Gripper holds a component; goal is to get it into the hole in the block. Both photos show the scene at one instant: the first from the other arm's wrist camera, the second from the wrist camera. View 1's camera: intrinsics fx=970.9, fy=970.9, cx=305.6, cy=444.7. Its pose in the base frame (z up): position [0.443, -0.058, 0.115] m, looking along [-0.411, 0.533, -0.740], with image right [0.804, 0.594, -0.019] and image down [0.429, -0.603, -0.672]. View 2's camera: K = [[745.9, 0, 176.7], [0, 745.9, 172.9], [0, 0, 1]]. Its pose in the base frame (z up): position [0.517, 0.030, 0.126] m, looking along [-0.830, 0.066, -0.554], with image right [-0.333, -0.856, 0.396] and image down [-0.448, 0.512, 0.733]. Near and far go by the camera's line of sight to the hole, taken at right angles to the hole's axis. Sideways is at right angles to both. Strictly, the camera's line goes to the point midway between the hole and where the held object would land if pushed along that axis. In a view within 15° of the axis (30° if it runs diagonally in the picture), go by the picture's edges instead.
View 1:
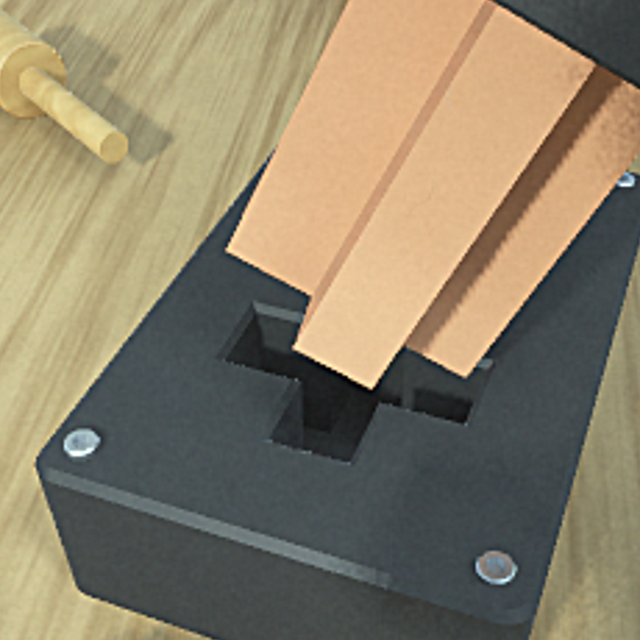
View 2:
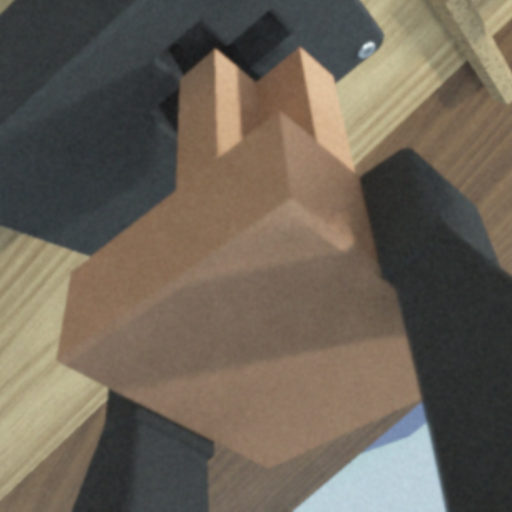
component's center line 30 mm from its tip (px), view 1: (488, 79)
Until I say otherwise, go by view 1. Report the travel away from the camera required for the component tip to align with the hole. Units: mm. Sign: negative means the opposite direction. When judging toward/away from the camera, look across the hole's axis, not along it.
2.2
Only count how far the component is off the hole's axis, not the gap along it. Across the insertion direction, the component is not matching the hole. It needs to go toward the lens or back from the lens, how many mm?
Back from the lens, 2.2 mm.
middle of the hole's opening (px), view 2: (221, 77)
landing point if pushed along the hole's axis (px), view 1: (352, 371)
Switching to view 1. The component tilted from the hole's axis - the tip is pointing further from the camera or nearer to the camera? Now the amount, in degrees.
nearer, 5 degrees
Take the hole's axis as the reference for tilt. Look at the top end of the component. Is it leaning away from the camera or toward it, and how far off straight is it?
Away from the camera, 5 degrees
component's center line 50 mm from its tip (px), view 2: (272, 307)
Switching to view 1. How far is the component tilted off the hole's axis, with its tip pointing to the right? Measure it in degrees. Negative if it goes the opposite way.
-26
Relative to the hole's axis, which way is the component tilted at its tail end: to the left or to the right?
right
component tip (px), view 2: (254, 110)
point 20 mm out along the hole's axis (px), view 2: (263, 143)
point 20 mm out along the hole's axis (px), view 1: (357, 236)
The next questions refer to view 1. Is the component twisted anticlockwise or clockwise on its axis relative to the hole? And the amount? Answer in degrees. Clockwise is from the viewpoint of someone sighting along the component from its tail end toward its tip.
anticlockwise, 9 degrees
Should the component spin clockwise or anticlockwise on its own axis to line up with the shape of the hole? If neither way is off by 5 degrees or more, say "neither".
clockwise
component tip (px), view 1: (354, 294)
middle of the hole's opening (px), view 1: (354, 359)
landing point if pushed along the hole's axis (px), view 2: (227, 69)
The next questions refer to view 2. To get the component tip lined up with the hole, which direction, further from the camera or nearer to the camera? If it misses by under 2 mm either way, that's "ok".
ok
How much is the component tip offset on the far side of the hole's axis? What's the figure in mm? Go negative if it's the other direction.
-0.9
